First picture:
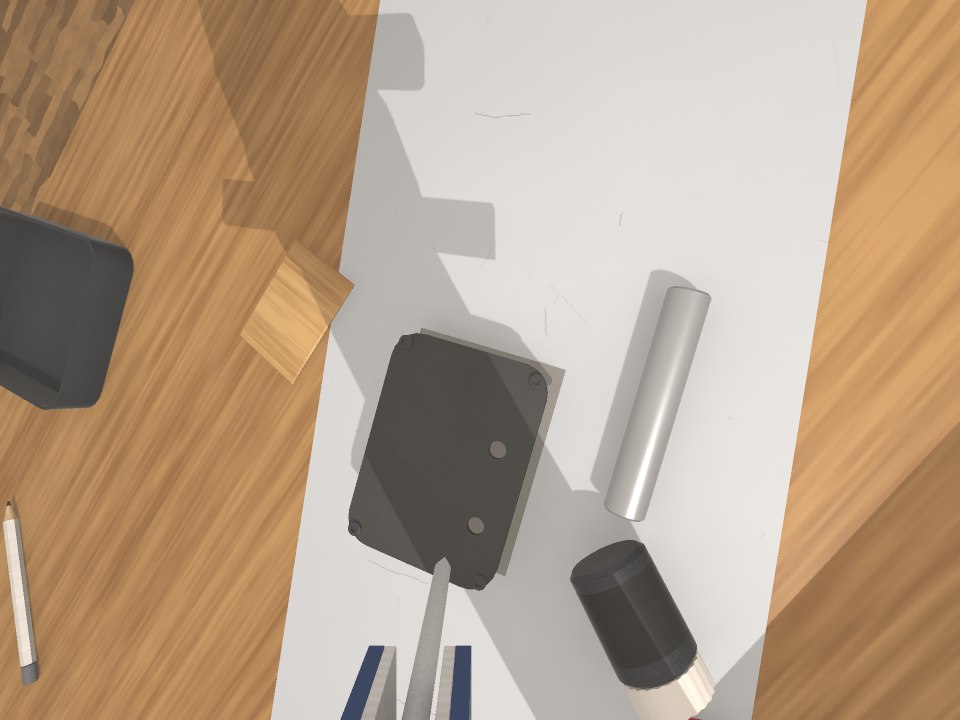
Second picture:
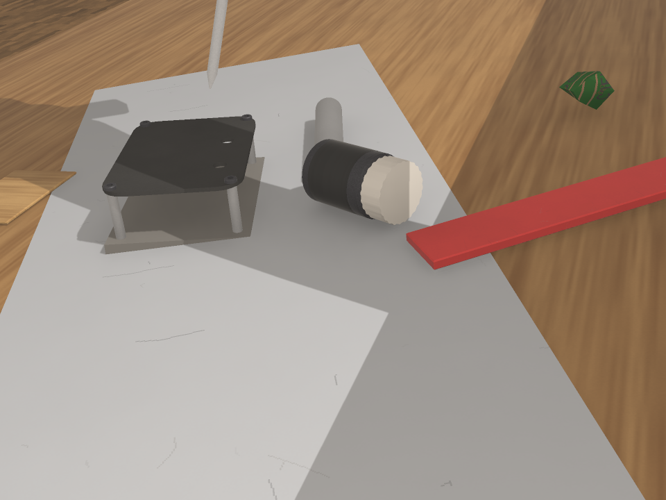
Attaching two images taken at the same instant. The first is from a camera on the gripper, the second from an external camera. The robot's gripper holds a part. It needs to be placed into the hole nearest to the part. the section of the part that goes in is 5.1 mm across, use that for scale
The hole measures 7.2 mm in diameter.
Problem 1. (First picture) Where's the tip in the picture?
[444, 558]
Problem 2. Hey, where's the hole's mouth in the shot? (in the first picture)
[475, 526]
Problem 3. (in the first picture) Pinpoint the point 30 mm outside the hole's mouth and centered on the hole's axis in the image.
[451, 553]
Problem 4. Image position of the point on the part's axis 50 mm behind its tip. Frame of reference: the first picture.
[427, 651]
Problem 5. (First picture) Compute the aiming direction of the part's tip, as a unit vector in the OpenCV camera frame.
[0.00, 0.00, 1.00]
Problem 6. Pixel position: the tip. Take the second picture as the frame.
[209, 88]
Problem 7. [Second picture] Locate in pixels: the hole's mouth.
[219, 165]
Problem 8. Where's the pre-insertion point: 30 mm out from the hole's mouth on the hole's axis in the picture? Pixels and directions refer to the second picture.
[211, 108]
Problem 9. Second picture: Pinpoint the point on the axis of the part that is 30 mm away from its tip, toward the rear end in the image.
[218, 26]
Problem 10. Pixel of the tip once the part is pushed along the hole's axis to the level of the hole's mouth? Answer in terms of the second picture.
[220, 163]
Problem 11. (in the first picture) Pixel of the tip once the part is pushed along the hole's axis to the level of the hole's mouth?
[477, 522]
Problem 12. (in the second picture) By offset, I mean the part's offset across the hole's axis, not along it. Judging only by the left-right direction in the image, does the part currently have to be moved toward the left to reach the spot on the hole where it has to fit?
Yes
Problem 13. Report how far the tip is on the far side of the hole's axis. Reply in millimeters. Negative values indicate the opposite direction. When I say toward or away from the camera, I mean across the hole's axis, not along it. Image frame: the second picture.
1.9
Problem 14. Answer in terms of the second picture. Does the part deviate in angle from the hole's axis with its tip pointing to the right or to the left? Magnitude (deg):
left, 16°
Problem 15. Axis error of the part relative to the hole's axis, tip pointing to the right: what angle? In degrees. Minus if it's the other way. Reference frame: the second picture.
-16
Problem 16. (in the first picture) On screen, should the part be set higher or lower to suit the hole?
lower
